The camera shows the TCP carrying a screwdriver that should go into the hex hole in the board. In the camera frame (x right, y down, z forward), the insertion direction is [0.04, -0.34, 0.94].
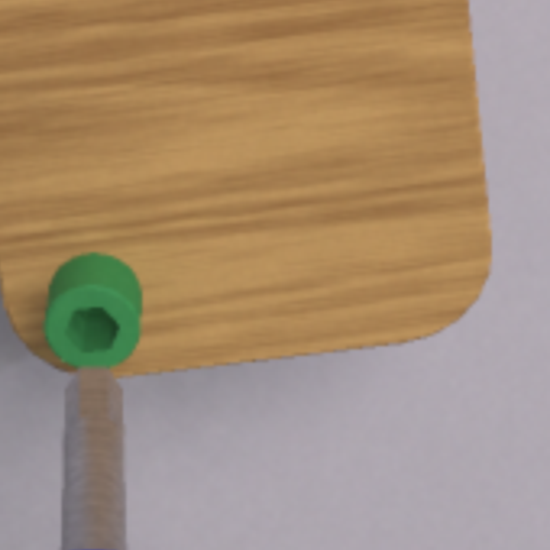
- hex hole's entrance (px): (92, 330)
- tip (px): (93, 387)
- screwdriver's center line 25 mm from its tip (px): (93, 532)
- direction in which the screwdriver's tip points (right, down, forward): [0.00, -0.35, 0.94]
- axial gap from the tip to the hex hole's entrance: 18 mm
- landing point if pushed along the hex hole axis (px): (99, 305)

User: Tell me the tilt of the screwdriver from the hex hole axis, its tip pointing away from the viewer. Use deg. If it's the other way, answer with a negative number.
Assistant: -1

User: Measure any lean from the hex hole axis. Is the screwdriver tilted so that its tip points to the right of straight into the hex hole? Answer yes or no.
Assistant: no

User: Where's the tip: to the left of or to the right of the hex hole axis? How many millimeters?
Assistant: right, 1 mm

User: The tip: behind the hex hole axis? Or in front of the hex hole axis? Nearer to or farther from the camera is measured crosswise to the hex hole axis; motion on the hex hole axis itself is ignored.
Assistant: in front

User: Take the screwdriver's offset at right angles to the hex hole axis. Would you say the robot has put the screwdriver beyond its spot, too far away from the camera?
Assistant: No
